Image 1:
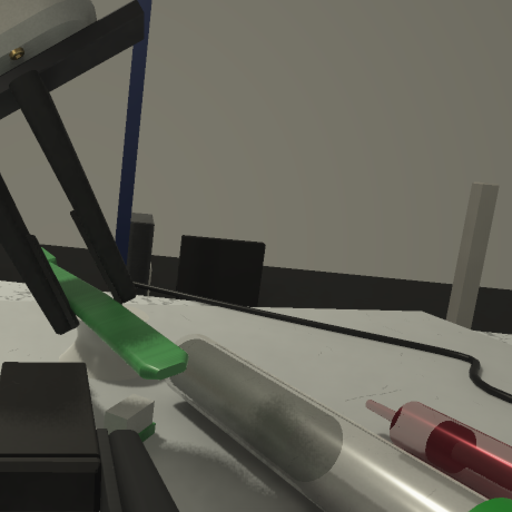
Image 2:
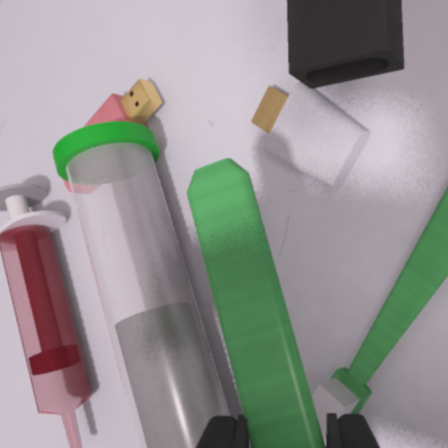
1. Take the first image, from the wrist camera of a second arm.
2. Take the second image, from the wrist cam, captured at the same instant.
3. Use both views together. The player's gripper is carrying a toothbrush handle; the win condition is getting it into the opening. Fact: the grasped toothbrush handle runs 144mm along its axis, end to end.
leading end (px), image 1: [171, 371]
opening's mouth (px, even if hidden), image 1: [43, 381]
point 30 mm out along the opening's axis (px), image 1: [44, 332]
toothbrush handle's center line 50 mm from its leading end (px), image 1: [100, 311]
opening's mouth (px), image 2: [346, 70]
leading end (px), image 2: [212, 165]
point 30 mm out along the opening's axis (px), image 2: [352, 239]
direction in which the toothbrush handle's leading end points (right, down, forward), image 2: [-0.28, -0.95, 0.17]
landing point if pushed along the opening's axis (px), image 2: [212, 106]
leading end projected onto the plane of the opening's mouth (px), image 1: [182, 394]
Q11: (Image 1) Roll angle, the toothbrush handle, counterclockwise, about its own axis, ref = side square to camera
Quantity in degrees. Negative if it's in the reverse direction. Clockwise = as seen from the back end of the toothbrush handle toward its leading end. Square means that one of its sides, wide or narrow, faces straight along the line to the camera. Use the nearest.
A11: 35
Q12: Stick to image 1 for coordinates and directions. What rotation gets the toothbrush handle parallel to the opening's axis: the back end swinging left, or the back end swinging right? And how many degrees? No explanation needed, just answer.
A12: right, 15 degrees
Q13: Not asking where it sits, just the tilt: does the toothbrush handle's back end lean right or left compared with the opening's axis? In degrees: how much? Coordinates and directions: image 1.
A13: left, 15 degrees
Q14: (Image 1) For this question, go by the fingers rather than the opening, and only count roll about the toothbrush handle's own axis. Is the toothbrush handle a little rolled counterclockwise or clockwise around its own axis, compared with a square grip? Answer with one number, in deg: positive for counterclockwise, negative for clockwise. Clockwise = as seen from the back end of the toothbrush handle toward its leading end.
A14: 17
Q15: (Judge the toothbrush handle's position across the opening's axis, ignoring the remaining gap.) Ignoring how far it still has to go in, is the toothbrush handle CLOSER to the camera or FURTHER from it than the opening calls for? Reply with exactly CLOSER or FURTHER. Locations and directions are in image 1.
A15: FURTHER
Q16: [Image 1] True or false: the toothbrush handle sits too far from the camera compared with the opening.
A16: True
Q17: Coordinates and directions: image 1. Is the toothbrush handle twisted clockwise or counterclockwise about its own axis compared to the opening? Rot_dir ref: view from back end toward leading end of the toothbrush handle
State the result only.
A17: clockwise
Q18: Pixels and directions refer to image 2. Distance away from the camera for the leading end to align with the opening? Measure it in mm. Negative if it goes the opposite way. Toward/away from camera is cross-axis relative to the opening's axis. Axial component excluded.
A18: -18
